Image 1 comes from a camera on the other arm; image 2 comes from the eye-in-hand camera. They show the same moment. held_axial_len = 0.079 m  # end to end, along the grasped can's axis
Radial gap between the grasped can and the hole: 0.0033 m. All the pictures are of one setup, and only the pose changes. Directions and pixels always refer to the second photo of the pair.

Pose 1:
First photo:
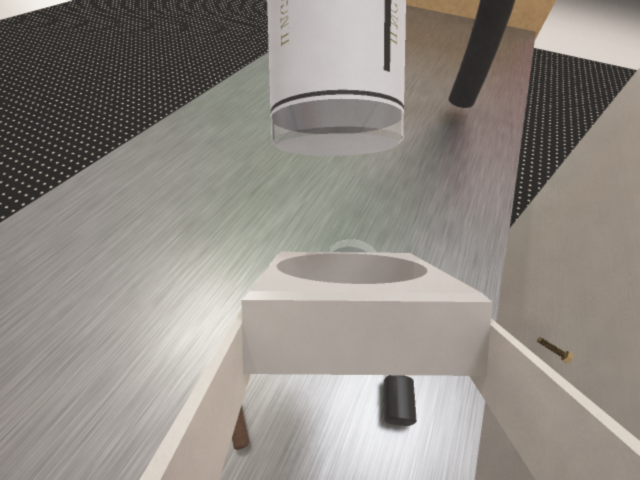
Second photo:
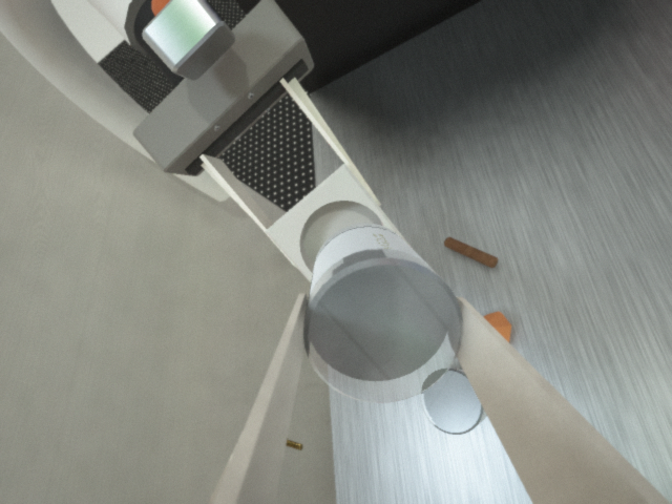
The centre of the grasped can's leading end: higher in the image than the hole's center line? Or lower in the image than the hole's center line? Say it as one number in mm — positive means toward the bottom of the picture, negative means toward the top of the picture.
3
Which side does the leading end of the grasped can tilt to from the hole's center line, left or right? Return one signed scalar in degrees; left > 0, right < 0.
1
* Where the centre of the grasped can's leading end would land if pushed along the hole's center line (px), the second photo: (358, 249)
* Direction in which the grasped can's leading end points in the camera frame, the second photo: [-0.01, -0.25, 0.97]

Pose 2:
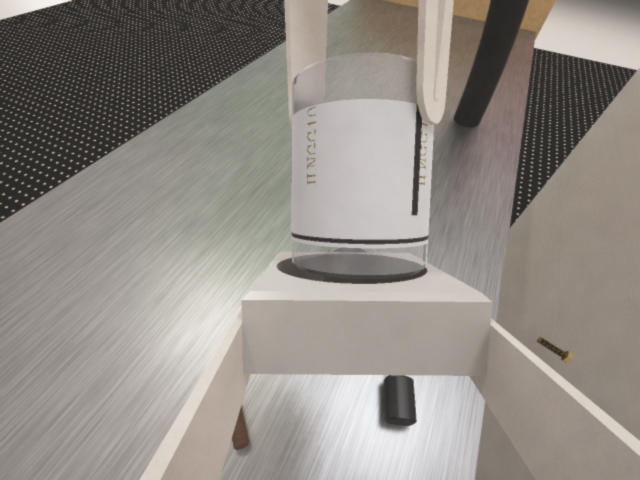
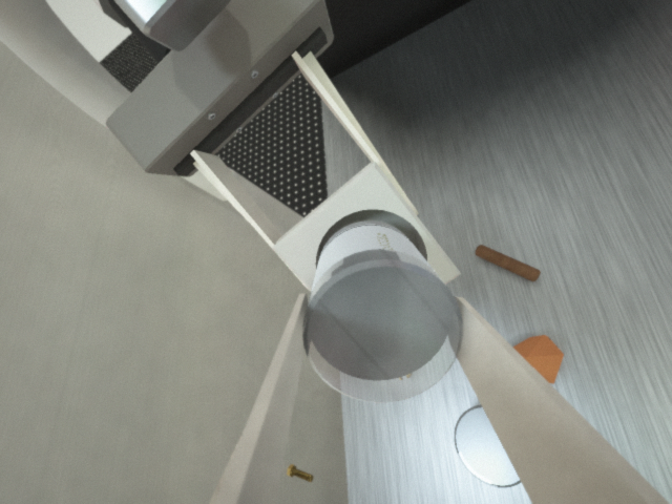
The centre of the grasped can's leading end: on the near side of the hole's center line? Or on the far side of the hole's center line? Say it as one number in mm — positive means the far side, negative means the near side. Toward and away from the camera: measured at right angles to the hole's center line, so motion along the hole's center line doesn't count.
2
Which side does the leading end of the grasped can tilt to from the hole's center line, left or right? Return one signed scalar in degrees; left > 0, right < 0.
0
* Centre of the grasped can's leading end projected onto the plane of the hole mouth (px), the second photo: (368, 269)
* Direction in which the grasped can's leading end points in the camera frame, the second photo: [0.02, -0.27, 0.96]

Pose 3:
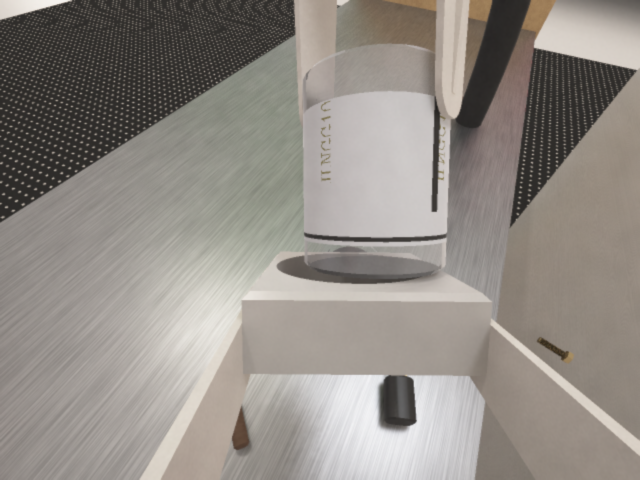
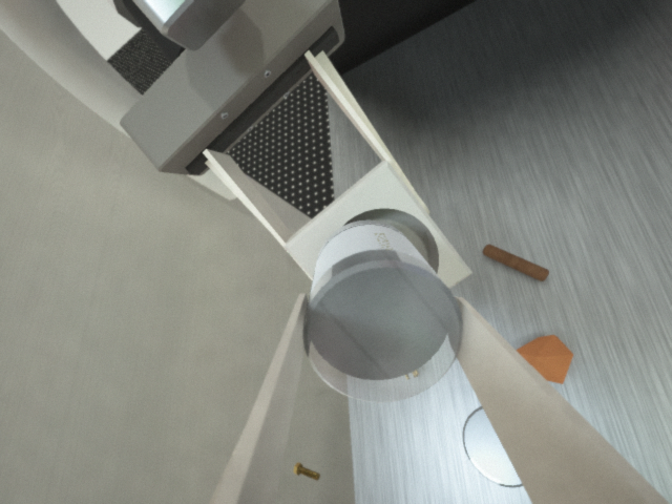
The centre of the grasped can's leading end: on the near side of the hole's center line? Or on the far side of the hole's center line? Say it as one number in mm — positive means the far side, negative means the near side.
0
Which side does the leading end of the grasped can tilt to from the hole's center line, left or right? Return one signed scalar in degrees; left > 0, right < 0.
1
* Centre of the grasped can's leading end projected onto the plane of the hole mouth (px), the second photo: (366, 268)
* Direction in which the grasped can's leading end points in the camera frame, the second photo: [0.01, -0.28, 0.96]

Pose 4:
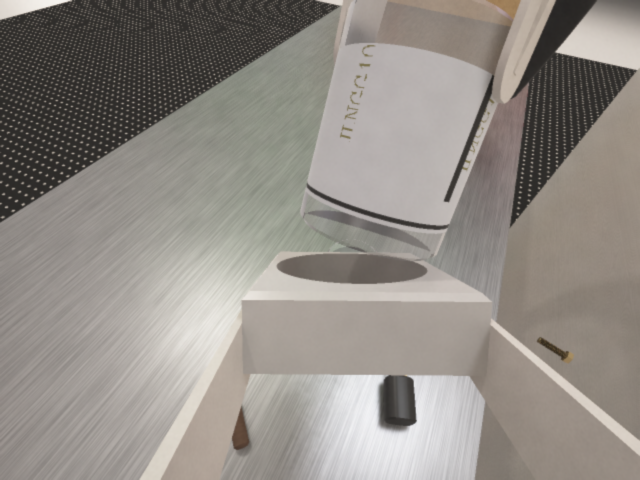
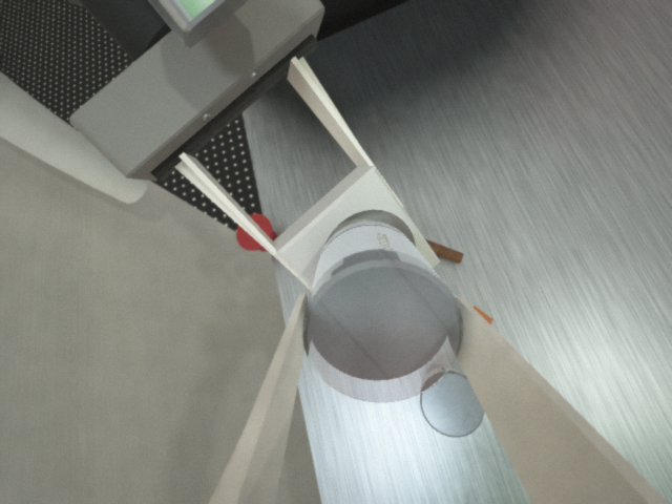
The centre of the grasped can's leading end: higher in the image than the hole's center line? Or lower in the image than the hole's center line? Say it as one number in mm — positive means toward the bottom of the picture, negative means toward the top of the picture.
0
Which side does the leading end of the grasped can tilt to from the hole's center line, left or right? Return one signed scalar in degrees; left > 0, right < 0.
-18
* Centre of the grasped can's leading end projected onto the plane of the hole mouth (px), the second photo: (358, 261)
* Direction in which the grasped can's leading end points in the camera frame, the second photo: [0.02, -0.27, 0.96]

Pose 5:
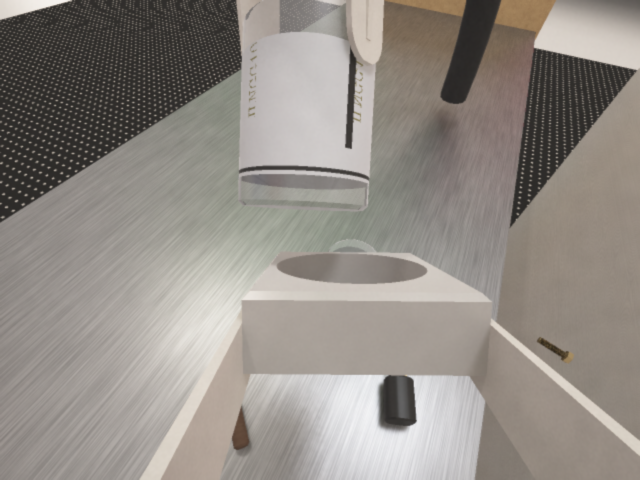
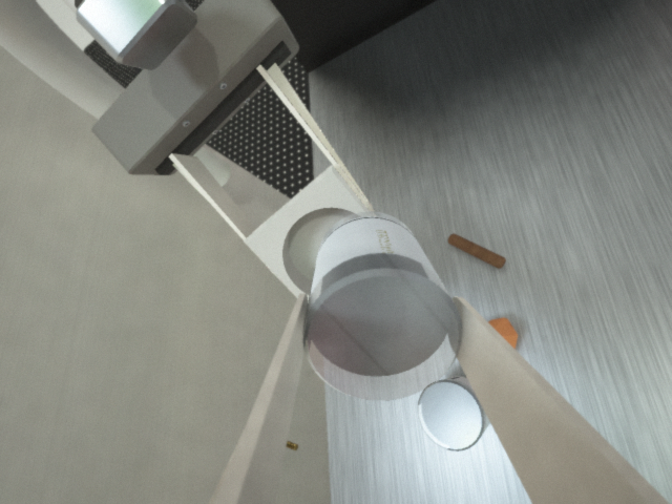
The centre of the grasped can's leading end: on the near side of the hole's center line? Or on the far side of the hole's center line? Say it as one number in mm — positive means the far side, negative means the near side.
-6
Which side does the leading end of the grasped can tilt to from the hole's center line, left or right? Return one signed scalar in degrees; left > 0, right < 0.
0
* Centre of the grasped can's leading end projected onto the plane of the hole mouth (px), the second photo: (365, 246)
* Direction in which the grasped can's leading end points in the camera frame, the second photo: [0.02, -0.37, 0.93]

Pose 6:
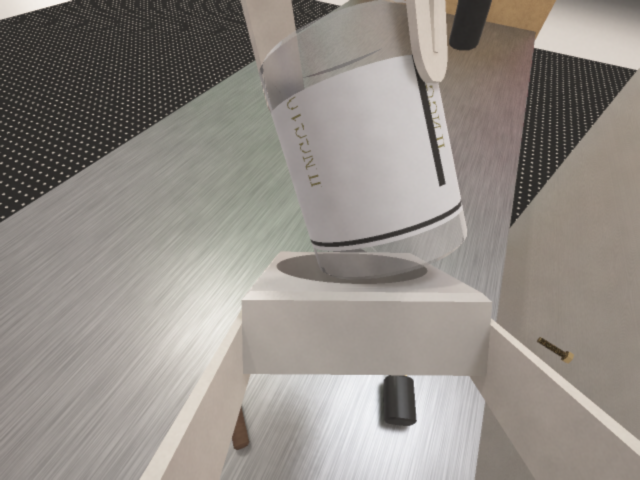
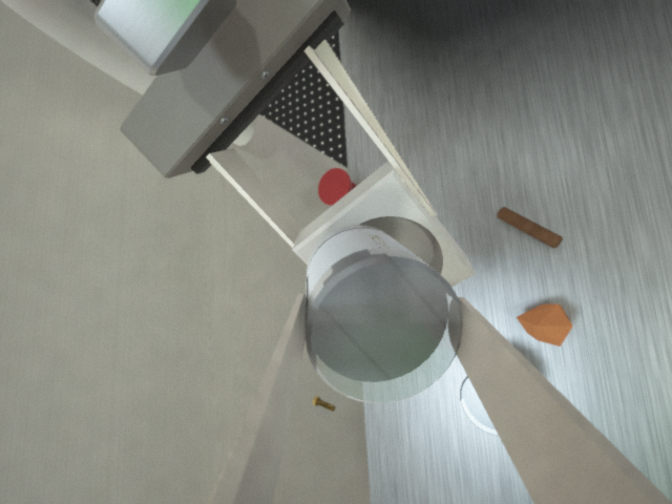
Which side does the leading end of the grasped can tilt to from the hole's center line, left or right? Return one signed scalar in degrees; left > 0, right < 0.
10
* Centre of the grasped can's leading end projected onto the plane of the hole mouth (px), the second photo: (356, 266)
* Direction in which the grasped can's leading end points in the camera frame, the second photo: [-0.08, -0.23, 0.97]
